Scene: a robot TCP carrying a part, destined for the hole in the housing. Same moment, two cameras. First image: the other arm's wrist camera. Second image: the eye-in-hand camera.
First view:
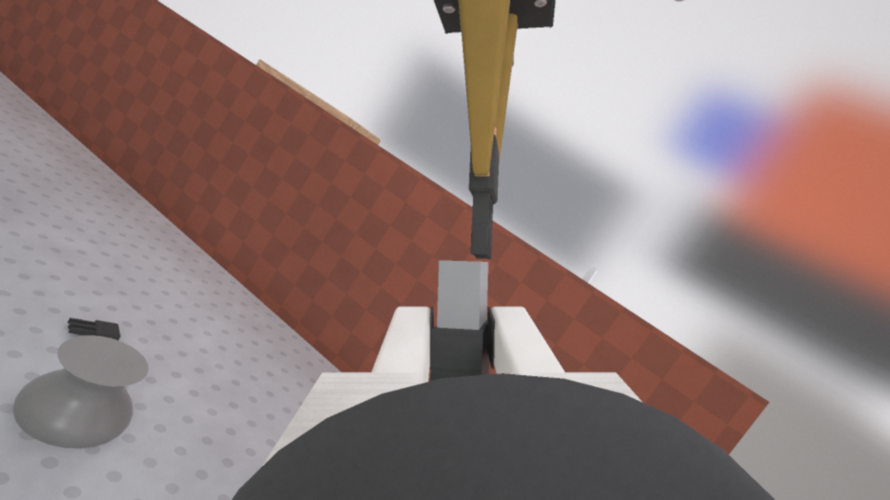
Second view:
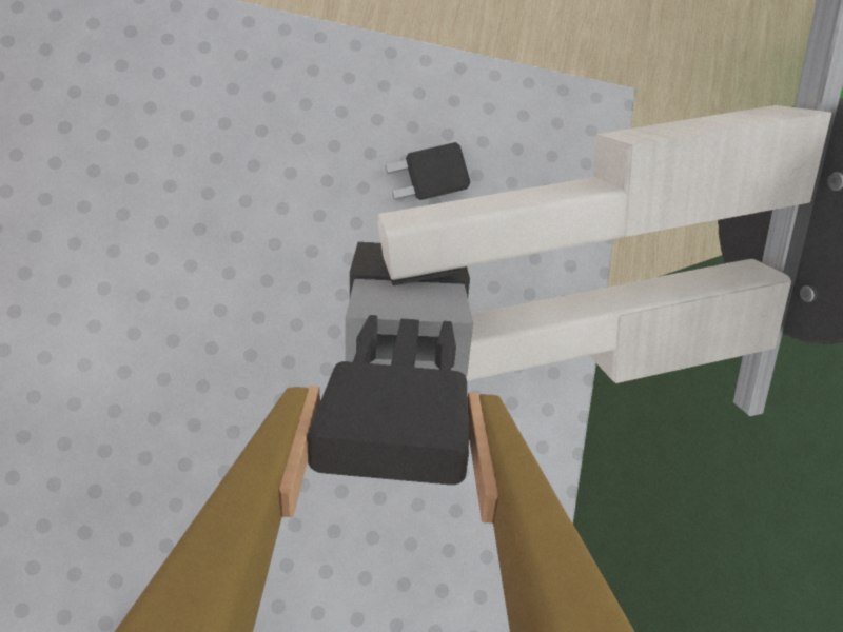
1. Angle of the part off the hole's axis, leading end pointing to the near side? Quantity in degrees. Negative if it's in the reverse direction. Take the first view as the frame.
5
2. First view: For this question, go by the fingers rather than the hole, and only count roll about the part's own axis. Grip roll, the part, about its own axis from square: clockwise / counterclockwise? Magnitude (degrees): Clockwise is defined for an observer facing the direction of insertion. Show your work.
Across its leading end, its midline runs from [473, 256] to [489, 256]
Square in the fingers, that would run from [473, 256] to [489, 256]
So it's rolled about 0°
So: 0°
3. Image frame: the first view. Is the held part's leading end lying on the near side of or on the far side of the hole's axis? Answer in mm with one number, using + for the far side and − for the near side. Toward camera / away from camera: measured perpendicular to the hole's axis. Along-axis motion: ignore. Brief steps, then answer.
The first view: leading end at [481, 256], hole at [465, 261]
The second view: leading end at [409, 329], hole at [408, 348]
Let g be the gap along the axis, d the offset away from the first view's camera, and s the offset to the right in the first view
s ≈ 5.8 mm
In the first view it looks 1.9 mm out along the axis: 1.0 g = 1.9
In the second view it looks 0.3 mm across the axis (right is positive): -1.0 d - 0.07 s = 0.3
Solving: g = 1.9 mm, d = -0.7 mm
So: -0.7
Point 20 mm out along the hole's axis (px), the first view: [467, 207]
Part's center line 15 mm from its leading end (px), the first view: [482, 216]
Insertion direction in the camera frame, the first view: [-0.03, 1.00, -0.02]
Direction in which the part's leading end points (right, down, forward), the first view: [-0.05, 0.99, -0.10]
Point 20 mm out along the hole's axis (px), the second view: [407, 398]
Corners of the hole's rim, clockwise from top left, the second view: [361, 333], [455, 337], [452, 362], [361, 358]
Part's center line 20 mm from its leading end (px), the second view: [400, 378]
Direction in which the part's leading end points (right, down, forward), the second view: [0.06, -0.44, 0.90]
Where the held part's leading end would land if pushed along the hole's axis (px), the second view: [409, 325]
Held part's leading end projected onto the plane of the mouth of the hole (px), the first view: [481, 261]
